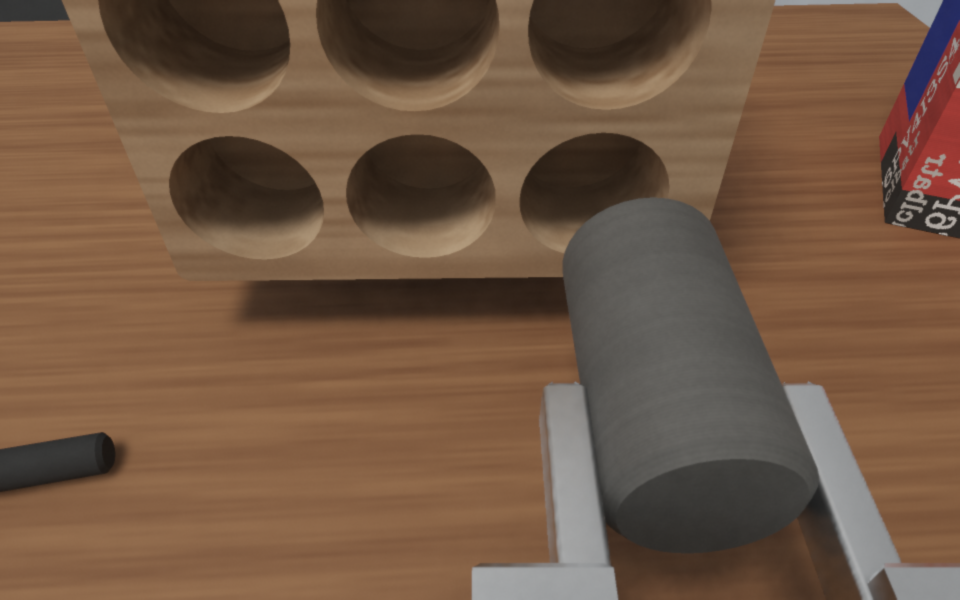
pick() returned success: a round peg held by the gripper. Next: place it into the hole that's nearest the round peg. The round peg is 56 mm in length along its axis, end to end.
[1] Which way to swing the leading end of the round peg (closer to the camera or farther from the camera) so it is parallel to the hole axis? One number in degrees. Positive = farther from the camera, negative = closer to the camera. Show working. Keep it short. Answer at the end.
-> Leading end at (637, 254)
50 mm back along its center line: (699, 471)
If it were straight, that would be at (699, 471)
The difference has a component of 0.0 px closer to the camera
At about 3.45 px/mm, that's 0.0 / 3.45 = 0.0 mm
Its tail end leans asin(0.0 / 50) = 0° that way
Answer: 0
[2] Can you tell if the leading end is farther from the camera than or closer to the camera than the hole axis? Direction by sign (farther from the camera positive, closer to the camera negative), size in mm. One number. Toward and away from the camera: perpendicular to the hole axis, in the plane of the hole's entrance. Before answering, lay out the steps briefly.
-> Leading end at (637, 254), hole at (593, 198)
Gap along the axis ≈ 14.7 mm
Pushed straight in, it lands at (624, 210)
Its miss has a component of 19.9 px farther from the camera
Scale that way ≈ 3.66 px/mm
Offset = 19.9 / 3.66 = 5.4 mm
Answer: 5.4
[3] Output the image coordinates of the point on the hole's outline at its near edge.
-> (576, 136)
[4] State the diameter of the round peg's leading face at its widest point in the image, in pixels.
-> 136 px
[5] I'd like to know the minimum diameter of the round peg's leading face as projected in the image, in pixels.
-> 98 px
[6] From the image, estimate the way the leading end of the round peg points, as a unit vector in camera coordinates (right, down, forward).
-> [-0.02, -0.70, 0.72]
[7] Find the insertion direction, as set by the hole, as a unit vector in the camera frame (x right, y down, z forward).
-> [-0.02, -0.70, 0.72]
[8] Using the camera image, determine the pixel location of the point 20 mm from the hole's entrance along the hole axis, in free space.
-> (608, 259)
